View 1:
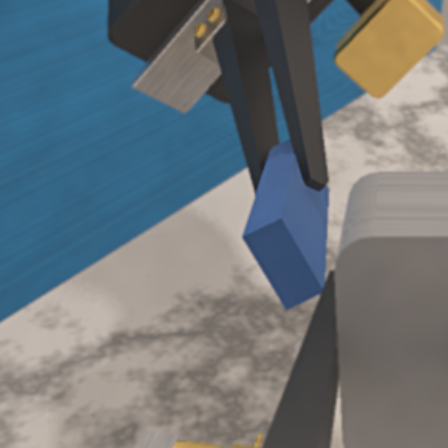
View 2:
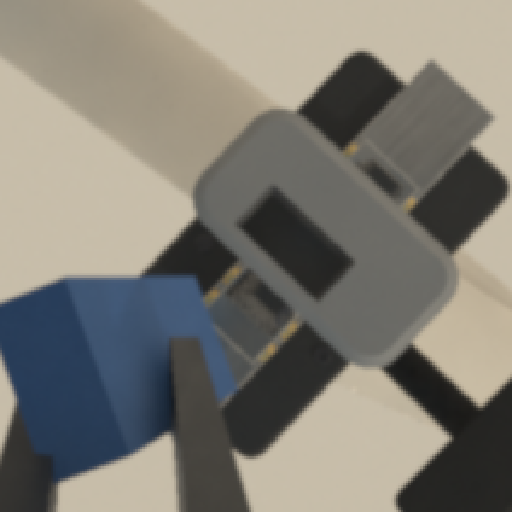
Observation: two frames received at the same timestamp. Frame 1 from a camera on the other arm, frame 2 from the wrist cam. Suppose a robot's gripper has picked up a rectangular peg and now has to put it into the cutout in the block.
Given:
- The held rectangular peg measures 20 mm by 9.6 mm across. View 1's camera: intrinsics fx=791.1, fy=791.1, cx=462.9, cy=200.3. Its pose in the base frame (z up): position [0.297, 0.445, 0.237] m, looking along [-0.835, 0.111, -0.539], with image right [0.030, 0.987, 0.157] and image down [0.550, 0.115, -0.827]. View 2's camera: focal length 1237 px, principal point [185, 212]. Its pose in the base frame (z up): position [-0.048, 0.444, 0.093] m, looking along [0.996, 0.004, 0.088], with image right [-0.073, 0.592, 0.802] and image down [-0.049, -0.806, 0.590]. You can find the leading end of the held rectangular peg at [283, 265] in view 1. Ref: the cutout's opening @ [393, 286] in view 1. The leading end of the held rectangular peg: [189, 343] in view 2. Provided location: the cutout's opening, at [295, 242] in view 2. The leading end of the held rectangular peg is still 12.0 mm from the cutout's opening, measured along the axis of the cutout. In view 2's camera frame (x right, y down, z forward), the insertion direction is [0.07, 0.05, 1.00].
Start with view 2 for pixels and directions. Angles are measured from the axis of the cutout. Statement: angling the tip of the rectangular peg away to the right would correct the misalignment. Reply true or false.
false
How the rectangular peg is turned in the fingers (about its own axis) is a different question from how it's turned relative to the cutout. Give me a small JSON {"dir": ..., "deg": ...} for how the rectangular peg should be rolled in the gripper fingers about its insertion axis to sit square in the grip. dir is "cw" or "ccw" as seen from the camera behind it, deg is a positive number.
{"dir": "cw", "deg": 21}
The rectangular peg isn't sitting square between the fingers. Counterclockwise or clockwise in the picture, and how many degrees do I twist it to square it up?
Clockwise, 21°
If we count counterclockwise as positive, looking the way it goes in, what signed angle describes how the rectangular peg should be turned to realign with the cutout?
25°
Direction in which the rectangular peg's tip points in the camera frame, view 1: [0.14, 0.32, -0.94]
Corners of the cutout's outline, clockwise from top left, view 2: [272, 183], [356, 262], [317, 303], [234, 223]
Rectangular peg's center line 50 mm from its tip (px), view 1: [296, 195]
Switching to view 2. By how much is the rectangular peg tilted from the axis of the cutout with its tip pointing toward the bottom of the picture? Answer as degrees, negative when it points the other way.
0
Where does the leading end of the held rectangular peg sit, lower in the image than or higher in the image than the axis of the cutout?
Lower
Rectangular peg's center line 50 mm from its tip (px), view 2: [116, 364]
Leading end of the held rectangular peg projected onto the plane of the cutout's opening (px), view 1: [275, 292]
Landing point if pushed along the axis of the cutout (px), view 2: [194, 339]
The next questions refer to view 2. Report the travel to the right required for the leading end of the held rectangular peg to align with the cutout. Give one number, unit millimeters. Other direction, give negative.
17.8
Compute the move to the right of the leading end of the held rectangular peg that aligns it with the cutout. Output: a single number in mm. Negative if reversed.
17.8
